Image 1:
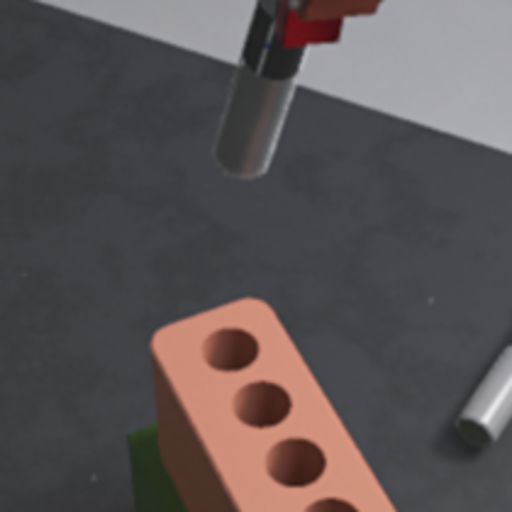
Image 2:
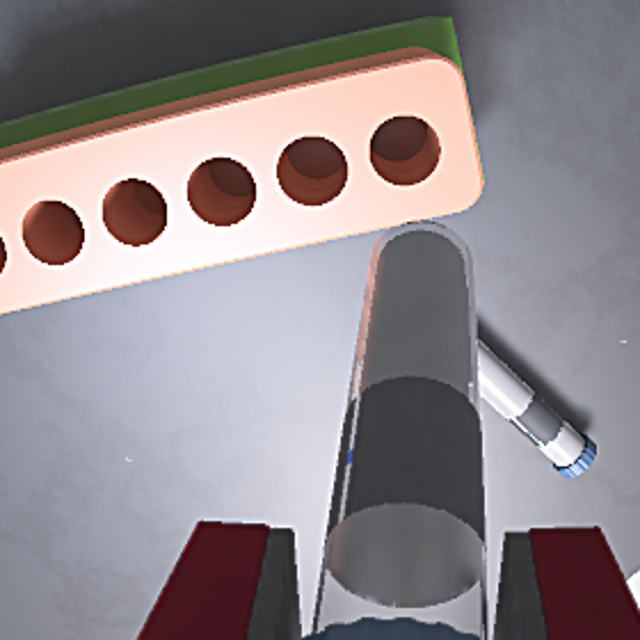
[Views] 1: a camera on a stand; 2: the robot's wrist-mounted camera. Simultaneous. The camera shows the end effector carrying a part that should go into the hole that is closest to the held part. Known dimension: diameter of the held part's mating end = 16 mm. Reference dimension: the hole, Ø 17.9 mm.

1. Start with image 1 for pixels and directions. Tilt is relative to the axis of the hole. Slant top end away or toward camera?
away

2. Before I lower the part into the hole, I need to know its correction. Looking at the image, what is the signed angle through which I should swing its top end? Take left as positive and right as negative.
14°

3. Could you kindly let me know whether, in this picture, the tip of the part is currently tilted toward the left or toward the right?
The tip is tilted toward the left.

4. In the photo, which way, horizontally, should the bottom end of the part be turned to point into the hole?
Right

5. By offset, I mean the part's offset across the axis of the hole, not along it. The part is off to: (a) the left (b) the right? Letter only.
b

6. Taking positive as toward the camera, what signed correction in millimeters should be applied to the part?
-2 mm

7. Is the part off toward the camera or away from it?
toward
